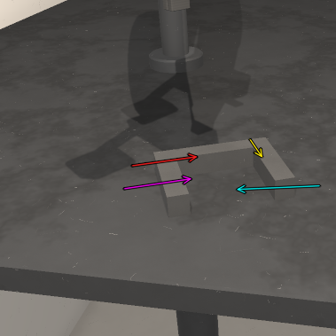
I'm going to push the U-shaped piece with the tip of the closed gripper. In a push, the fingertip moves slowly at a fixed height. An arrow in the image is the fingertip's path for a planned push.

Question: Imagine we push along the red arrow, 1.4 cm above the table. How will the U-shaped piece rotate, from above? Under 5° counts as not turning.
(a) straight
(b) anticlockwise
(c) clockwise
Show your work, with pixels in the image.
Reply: The push goes from [132, 165] to [196, 156].
In the image, it goes mostly right.
The center of mass is at [218, 168].
The push's line passes above the center of mass.
Pushing right, above the center of mass, turns it clockwise.
Answer: c
